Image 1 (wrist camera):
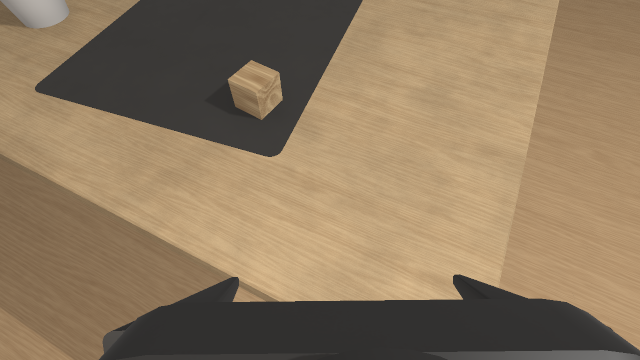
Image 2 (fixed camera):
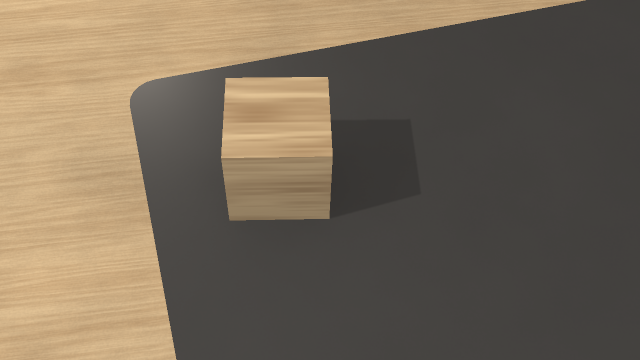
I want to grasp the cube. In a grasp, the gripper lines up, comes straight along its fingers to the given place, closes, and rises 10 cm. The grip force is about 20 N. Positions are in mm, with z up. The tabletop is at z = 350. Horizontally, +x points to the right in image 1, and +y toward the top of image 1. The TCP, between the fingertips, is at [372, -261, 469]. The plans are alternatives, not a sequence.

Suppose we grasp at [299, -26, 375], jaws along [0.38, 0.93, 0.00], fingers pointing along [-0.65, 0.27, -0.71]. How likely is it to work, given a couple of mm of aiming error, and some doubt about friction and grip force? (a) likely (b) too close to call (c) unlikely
a

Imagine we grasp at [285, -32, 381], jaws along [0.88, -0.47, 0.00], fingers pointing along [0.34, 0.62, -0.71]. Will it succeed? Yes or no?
Yes

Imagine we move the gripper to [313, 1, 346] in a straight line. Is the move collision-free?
No.

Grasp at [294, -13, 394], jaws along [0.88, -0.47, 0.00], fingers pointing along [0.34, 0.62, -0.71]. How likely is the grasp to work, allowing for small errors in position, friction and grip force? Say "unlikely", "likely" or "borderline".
unlikely

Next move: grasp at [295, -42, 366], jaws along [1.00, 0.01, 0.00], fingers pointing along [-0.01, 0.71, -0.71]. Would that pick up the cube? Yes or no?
No

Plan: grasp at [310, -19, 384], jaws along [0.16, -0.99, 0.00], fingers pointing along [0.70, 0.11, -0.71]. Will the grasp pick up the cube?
No

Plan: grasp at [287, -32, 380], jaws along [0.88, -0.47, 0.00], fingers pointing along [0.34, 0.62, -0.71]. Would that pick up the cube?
Yes.

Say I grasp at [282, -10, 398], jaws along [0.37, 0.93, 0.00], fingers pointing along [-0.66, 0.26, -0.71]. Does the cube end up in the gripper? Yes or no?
No

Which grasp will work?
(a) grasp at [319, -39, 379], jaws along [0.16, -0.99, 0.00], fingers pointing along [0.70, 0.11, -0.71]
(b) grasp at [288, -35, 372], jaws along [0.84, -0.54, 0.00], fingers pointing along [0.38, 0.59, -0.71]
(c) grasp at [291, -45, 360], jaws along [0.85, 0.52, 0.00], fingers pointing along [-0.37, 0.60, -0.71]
(b)
